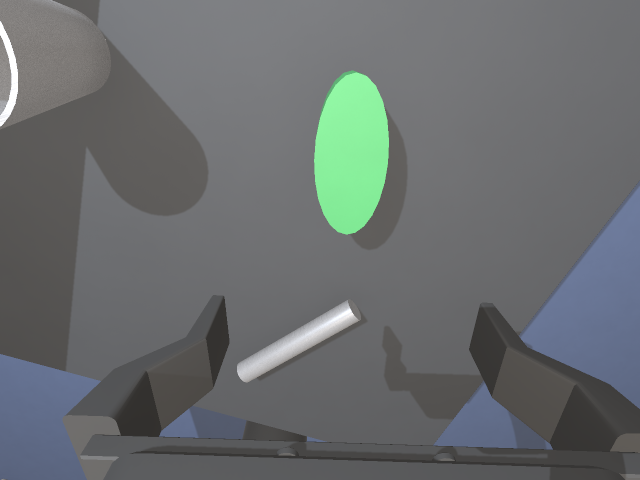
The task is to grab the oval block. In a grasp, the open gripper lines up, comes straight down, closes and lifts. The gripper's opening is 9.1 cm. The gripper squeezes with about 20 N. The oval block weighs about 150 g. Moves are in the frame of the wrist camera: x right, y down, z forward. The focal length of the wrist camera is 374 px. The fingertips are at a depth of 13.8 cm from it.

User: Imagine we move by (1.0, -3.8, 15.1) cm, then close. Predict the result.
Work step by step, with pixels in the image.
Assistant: Open fingertips: (288, 229) and (406, 232)
Their height above the table: 2.2 cm
Way in: clear.
The fingers overlap it by 1.9 cm from their tips.
They meet a corner or a slope.
That's too steep for friction to hold.
Answer: It slips out as the fingers close.
